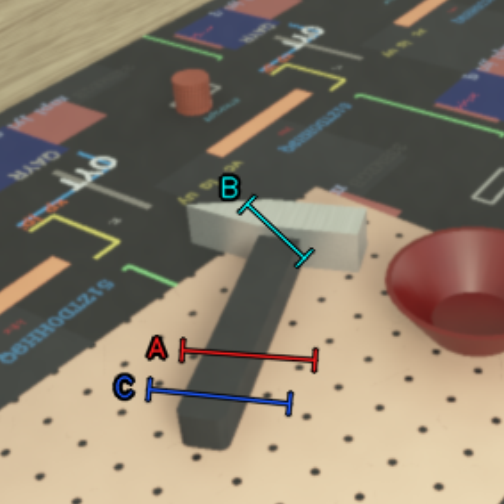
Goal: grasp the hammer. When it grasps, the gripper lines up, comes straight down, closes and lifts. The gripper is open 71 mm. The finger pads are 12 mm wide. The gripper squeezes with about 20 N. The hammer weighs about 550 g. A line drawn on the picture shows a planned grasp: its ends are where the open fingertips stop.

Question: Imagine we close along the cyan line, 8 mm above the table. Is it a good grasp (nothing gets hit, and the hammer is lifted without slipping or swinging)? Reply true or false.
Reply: false
